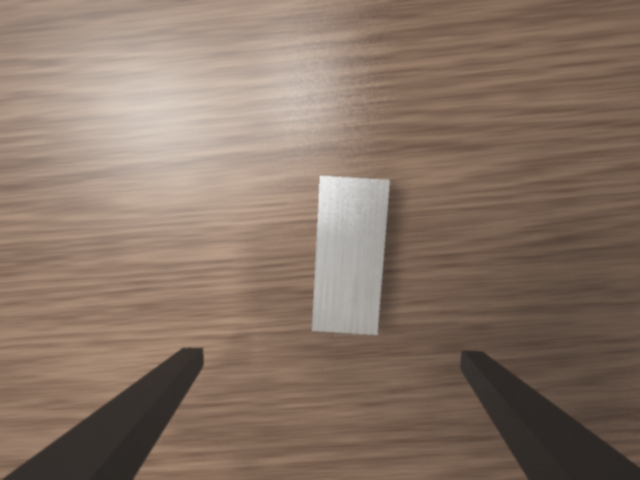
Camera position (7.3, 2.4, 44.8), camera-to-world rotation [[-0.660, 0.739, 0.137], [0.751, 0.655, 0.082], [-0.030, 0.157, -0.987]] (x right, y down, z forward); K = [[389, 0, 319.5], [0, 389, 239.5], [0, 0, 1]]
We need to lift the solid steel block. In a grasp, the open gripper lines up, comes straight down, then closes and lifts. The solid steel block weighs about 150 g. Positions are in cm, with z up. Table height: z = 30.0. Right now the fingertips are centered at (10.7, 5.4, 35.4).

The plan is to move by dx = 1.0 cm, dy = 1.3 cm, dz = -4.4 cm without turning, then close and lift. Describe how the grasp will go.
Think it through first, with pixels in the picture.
Open fingertips: (251, 343) and (427, 345)
Their height above the table: 1.0 cm
Way in: clear.
Between the pads: nothing. They close 0.3 cm to the side of it.
Answer: The fingers miss it, and close on air.

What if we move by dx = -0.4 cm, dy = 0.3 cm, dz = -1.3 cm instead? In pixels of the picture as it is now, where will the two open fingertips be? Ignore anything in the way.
(236, 332) and (464, 334)

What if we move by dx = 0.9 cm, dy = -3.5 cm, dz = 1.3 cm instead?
(39, 309) and (335, 312)

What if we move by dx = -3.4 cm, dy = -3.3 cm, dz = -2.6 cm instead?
(216, 172) and (432, 172)

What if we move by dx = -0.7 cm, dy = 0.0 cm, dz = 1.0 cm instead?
(210, 352) and (497, 356)

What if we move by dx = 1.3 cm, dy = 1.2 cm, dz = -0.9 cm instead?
(219, 397) and (449, 401)

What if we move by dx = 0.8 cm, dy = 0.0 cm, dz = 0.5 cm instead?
(177, 386) and (443, 390)

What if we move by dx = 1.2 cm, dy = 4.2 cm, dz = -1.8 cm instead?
(300, 439) and (511, 443)
